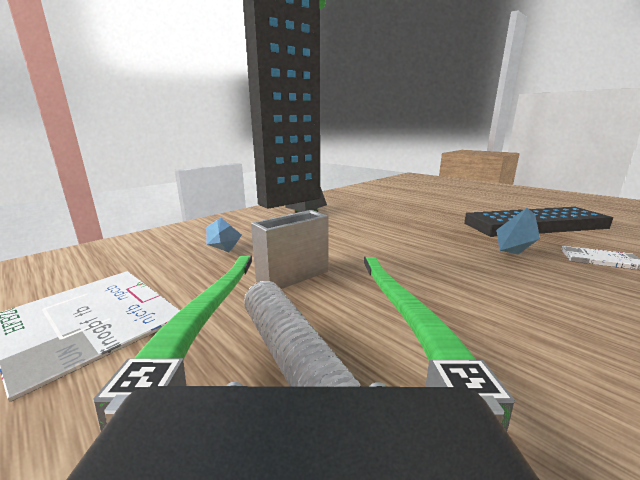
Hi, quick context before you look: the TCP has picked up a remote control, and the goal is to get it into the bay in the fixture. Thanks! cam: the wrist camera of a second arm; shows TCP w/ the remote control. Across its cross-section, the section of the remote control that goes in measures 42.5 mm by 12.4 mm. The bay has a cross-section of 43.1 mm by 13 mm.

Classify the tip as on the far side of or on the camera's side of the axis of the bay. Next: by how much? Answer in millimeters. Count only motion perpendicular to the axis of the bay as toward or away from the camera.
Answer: Hard to tell from this view: somewhere between 4.0 mm to the camera's side and 6.0 mm to the far side. I'd look again from closer, or from another side.
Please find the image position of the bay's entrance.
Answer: [290, 218]
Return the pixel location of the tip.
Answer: [290, 202]
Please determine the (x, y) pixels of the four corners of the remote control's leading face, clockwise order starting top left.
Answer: [259, 205], [309, 196], [318, 199], [267, 208]
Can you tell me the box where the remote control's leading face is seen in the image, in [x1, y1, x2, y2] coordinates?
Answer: [259, 196, 318, 208]
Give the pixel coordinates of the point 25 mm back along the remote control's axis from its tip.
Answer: [288, 164]
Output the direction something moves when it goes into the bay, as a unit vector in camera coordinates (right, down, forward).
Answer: [0.01, 0.94, 0.35]
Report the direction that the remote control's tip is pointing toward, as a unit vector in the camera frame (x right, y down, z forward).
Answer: [0.01, 0.94, 0.35]
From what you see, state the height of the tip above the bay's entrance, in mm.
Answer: 11.9
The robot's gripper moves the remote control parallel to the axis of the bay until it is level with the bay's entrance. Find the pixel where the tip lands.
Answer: [290, 218]
